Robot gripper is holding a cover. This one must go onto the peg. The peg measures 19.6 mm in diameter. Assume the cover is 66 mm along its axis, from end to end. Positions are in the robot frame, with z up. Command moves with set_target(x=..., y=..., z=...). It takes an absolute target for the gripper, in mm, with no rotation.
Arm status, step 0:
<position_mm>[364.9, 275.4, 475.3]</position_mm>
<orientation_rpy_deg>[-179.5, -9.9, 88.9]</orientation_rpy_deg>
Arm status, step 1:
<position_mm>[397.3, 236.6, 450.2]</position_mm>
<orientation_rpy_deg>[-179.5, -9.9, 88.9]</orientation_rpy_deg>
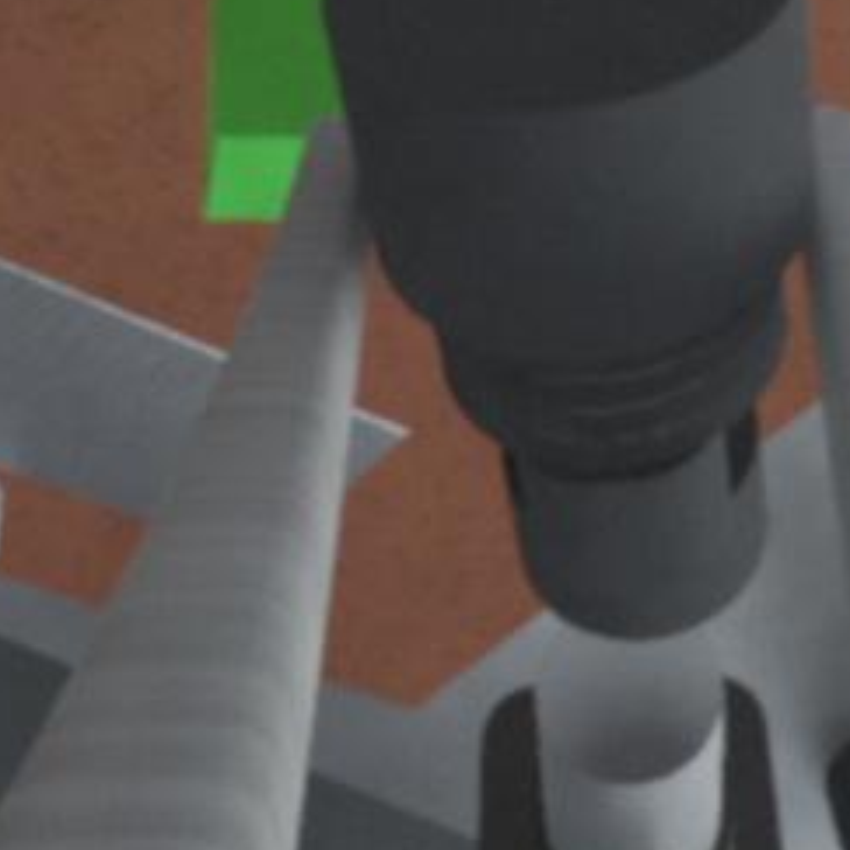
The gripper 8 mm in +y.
set_target(x=397.3, y=244.6, z=450.2)
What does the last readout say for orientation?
[-179.5, -9.9, 88.9]
